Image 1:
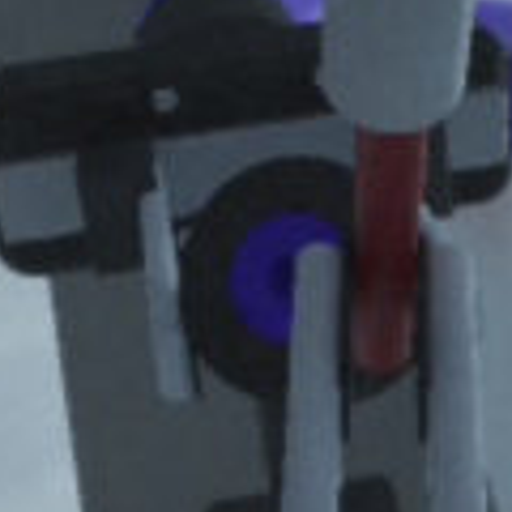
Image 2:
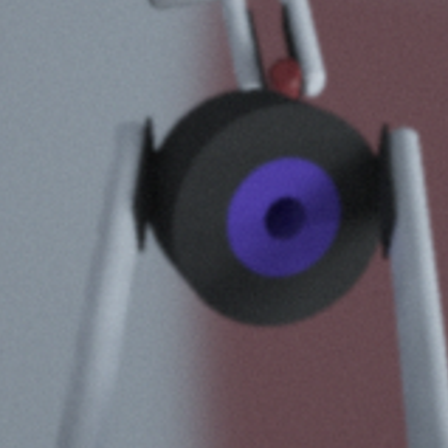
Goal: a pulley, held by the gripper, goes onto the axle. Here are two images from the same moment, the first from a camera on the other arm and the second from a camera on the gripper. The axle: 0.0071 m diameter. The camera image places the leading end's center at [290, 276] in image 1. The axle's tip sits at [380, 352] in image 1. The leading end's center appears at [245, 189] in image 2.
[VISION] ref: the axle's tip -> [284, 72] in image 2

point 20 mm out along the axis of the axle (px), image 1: [376, 427]
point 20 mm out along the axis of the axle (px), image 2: [287, 45]
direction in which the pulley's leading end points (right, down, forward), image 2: [-0.38, -0.20, 0.90]
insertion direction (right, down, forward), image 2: [-0.01, 0.17, 0.98]
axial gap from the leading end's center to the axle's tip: 20.6 mm
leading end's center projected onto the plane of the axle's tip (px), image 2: [247, 201]
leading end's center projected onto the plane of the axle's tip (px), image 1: [285, 191]
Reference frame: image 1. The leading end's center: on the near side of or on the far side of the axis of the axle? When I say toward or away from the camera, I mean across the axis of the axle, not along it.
far side
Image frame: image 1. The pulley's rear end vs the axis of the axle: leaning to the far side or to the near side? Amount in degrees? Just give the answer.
25 deg to the far side
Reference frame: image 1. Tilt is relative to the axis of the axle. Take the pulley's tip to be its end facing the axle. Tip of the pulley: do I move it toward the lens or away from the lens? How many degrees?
Away from the lens, 25°
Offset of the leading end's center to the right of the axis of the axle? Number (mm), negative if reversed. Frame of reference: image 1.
-11.9
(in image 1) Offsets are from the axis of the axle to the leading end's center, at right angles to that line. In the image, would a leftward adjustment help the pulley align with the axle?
No
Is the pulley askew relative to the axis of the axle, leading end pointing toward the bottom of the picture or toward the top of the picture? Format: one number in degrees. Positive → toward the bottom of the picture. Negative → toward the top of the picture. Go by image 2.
-21
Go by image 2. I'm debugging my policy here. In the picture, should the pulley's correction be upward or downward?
Upward
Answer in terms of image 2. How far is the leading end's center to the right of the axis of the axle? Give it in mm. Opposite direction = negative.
-7.7
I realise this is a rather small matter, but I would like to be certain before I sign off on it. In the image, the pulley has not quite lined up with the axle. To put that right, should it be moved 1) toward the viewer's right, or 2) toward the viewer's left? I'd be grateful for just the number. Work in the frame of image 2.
1
